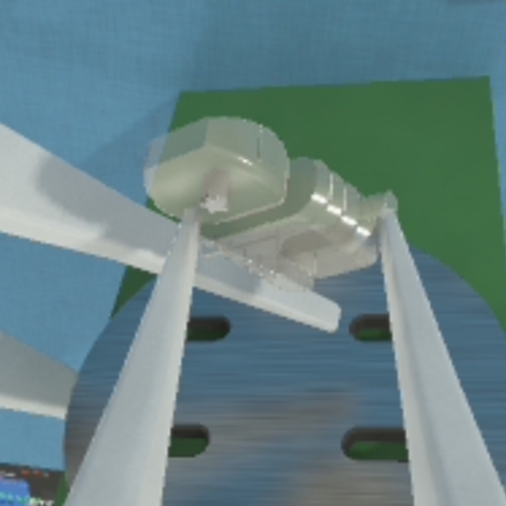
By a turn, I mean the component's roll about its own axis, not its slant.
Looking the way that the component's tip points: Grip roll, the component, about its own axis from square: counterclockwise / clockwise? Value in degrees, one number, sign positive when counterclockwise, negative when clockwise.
-5.5
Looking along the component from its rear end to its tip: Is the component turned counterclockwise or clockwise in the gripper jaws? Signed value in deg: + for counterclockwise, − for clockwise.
-5.5
